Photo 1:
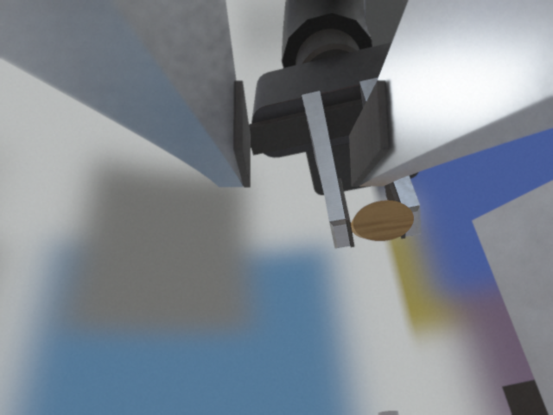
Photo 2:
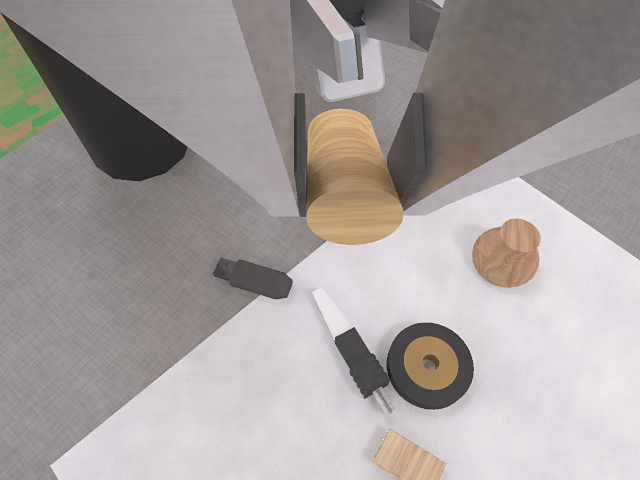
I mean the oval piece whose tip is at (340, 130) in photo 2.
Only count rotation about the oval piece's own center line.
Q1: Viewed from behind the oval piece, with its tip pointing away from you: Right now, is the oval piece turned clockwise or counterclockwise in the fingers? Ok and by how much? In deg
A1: 1° counterclockwise
